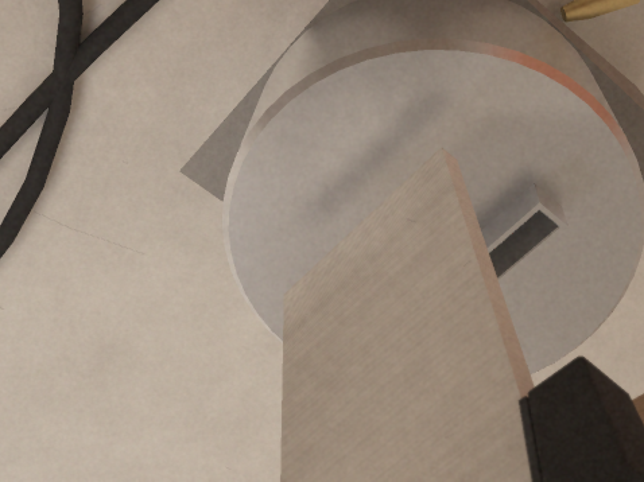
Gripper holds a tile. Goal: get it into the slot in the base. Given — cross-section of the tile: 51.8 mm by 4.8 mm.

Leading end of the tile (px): (367, 228)
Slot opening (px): (469, 287)
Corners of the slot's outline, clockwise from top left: (387, 343), (539, 210), (558, 227), (406, 356)
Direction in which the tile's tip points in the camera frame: [-0.12, -0.51, 0.85]
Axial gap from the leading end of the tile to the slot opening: 8 mm
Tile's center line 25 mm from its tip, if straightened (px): (361, 298)
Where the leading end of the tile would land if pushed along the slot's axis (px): (368, 210)

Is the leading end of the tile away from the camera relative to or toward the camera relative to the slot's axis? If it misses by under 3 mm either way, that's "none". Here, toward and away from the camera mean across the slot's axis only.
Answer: Toward

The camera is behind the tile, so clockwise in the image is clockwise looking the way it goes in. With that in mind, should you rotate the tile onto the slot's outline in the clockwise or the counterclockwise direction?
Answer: Rotate it in the counterclockwise direction.

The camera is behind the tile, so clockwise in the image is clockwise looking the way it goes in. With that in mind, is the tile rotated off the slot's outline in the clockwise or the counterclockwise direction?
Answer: It's rotated off in the clockwise direction.

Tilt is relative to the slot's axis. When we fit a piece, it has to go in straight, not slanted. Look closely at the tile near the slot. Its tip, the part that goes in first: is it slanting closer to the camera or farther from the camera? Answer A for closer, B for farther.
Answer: A

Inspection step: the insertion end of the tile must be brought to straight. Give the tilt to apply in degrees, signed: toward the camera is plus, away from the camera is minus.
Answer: -3.0°
